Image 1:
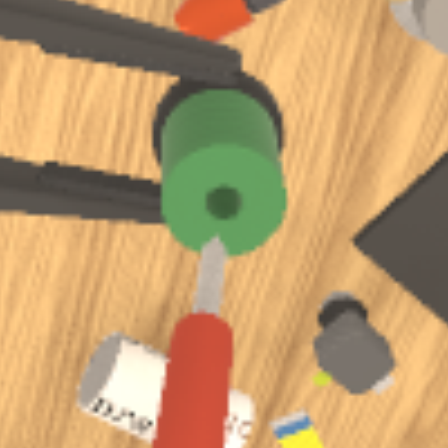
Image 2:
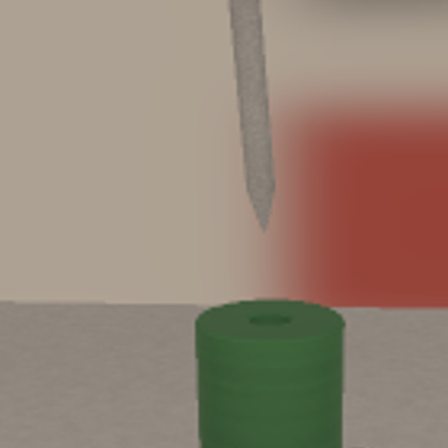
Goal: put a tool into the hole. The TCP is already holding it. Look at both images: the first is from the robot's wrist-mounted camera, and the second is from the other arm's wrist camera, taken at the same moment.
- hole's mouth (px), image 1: [223, 204]
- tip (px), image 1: [216, 237]
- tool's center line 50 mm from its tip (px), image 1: [192, 416]
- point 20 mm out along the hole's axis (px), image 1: [229, 269]
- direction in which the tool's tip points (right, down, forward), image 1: [0.08, -0.53, 0.84]
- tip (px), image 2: [264, 231]
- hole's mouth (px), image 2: [269, 318]
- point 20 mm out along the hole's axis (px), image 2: [268, 164]
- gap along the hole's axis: 12 mm
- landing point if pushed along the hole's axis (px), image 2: [265, 321]
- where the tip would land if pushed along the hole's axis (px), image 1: [213, 199]
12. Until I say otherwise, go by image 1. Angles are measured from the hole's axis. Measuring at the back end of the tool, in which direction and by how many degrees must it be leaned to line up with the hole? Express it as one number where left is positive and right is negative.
-4.8°
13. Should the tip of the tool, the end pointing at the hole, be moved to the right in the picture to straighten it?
No
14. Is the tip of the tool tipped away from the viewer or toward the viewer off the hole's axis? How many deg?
away, 5.5°
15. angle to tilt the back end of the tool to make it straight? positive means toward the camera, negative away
-5.5°
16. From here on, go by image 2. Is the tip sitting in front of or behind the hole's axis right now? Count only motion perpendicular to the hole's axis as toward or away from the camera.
in front
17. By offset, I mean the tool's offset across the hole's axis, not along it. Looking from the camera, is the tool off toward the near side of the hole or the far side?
Near side
